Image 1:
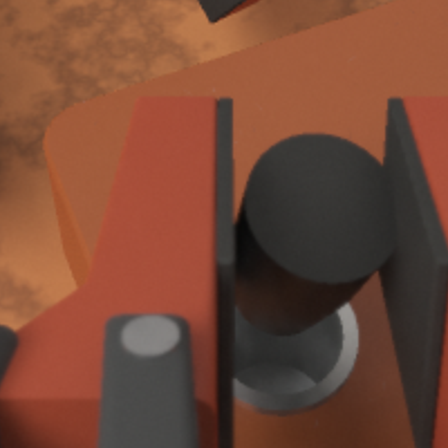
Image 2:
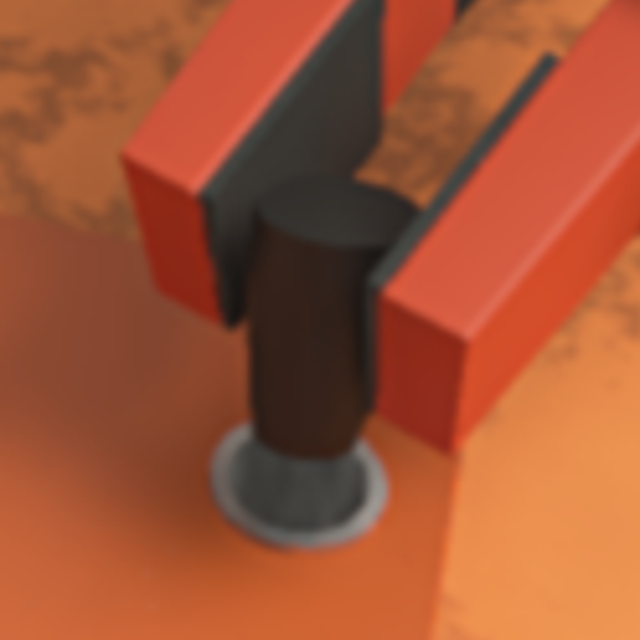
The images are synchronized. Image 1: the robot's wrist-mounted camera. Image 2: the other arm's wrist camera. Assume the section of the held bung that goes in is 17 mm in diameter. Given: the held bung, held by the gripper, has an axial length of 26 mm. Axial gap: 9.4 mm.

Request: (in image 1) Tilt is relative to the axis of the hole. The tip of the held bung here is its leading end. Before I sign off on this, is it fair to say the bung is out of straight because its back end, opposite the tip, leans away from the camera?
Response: No
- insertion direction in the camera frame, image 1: [0.00, 0.72, 0.69]
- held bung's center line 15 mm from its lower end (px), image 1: (303, 243)
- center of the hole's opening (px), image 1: (277, 331)
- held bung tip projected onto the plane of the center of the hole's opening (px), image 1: (277, 322)

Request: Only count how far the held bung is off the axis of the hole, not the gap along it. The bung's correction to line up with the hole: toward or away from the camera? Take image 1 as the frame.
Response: Toward
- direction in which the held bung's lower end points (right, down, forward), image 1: [-0.15, 0.57, 0.81]
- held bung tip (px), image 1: (279, 286)
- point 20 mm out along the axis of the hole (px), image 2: (326, 355)

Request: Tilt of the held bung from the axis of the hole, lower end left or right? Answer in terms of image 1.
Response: left

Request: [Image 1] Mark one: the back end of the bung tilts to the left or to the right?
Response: right

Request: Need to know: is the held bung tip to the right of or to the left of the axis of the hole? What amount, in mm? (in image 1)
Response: 0 mm
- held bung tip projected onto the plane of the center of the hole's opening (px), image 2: (292, 485)
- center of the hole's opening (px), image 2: (299, 478)
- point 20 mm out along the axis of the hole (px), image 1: (283, 251)
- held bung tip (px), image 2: (304, 431)
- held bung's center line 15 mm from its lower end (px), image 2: (324, 312)

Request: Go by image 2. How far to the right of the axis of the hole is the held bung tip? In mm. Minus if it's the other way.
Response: -1

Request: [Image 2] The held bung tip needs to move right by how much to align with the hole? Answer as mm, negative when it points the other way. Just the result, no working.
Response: +1
